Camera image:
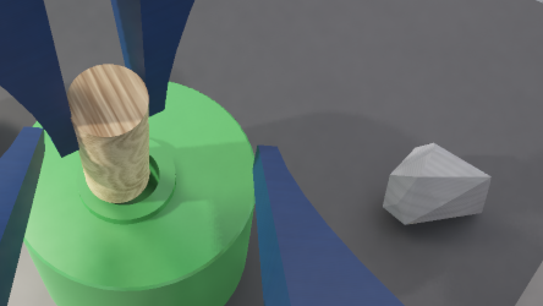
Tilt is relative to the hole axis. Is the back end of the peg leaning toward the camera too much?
Yes
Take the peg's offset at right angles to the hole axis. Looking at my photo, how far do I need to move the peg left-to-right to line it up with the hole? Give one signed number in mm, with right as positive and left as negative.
+2 mm
